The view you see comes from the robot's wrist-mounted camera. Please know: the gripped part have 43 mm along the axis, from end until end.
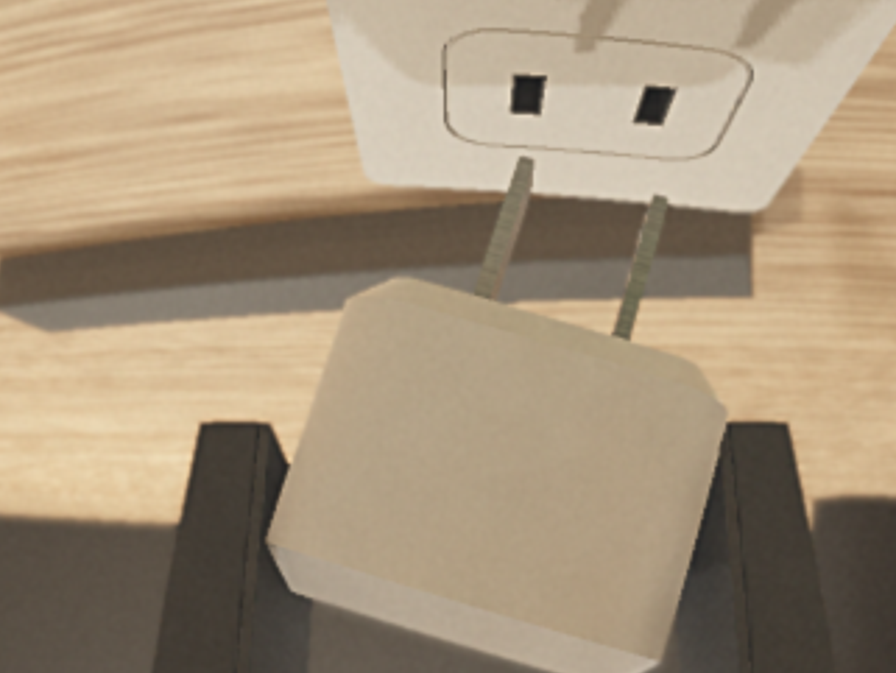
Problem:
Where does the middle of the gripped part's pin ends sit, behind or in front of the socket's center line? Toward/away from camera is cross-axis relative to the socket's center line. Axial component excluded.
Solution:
in front

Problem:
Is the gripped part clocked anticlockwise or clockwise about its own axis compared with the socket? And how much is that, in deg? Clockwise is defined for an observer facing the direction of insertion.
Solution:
anticlockwise, 2°

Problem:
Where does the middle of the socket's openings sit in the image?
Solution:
x=591, y=100

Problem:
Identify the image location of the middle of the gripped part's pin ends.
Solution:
x=591, y=188

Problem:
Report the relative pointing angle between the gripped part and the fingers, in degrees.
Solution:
23°

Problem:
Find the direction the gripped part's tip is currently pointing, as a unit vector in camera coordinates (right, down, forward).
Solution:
[0.29, -0.95, 0.13]

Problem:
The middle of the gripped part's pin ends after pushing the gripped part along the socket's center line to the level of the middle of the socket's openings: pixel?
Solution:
x=594, y=91

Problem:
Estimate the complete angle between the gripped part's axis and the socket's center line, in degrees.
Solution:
14°
